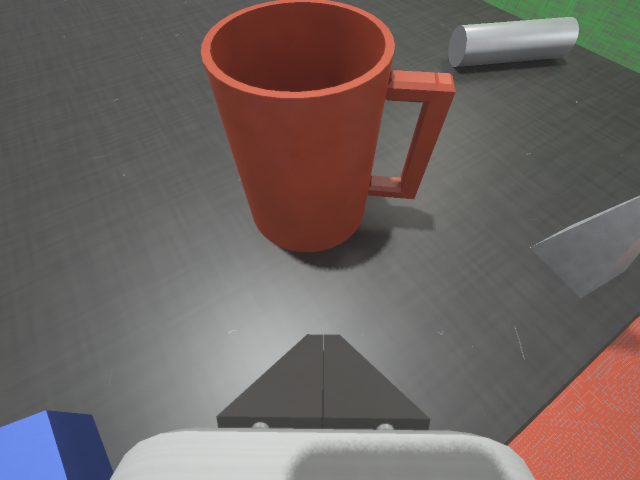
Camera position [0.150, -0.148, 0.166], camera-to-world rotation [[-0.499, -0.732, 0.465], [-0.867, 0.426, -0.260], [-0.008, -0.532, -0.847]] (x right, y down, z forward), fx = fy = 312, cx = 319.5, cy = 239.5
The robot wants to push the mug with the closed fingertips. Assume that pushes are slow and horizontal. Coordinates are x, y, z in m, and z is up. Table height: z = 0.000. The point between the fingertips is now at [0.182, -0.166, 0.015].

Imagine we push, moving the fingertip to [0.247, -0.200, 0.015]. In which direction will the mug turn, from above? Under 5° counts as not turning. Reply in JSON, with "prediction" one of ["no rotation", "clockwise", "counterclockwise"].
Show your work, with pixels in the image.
The push goes from [323, 344] to [316, 218].
In the image, it goes mostly up.
The center of mass is at [316, 153]. Projected to the push's height, it's at [317, 189].
The push's line passes through the center of mass.
Pushing up, through the center of mass, slides it with almost no turn.
Answer: {"prediction": "no rotation"}
